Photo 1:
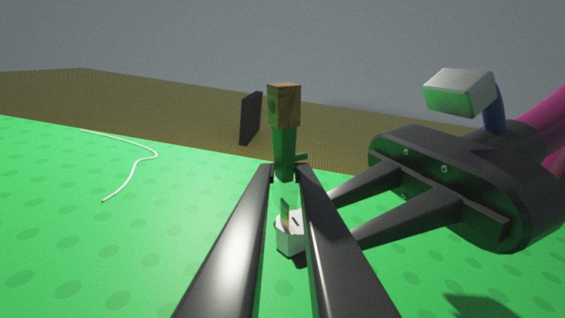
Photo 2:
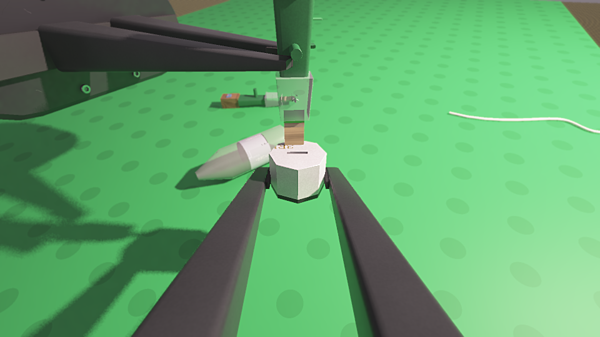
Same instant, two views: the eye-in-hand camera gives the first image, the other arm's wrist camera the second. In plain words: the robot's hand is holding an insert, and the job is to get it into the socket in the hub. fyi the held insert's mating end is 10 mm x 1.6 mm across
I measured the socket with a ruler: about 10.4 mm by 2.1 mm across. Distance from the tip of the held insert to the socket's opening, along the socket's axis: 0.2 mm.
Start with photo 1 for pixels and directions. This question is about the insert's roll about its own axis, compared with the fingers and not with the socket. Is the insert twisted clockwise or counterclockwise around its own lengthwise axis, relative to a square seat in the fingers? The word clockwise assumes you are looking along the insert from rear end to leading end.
Counterclockwise
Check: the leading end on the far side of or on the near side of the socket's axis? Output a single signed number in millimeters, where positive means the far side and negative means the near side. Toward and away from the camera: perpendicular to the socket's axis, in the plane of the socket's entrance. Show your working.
Photo 1: leading end at [284, 225], socket at [295, 221]
Photo 2: leading end at [294, 144], socket at [297, 152]
Let g be the gap along the axis, d the offset away from photo 1's camera, and s the offset to the right in photo 1
s ≈ -7.1 mm
In photo 1 it looks -2.9 mm out along the axis: 0.79 g + 0.61 d + 0.02 s = -2.9
In photo 2 it looks -1.7 mm across the axis (right is positive): 0.92 d - 0.38 s = -1.7
Solving: g = 0.2 mm, d = -4.8 mm
So: -4.8
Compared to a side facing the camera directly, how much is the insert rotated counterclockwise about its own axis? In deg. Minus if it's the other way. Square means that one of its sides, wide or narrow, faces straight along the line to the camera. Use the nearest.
26
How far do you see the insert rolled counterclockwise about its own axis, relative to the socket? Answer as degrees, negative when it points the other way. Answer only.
4
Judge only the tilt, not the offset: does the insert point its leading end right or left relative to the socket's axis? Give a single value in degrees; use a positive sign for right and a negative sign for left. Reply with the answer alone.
0
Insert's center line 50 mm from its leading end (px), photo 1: [284, 154]
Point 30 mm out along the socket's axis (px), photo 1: [295, 181]
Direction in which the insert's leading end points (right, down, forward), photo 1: [0.01, 0.92, 0.40]
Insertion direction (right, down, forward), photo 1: [0.02, 0.92, 0.40]
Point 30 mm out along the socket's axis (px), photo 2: [297, 93]
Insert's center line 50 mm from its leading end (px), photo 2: [293, 38]
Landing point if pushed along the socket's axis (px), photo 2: [294, 144]
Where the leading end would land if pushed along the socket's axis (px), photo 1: [284, 225]
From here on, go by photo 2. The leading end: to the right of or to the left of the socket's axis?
Left
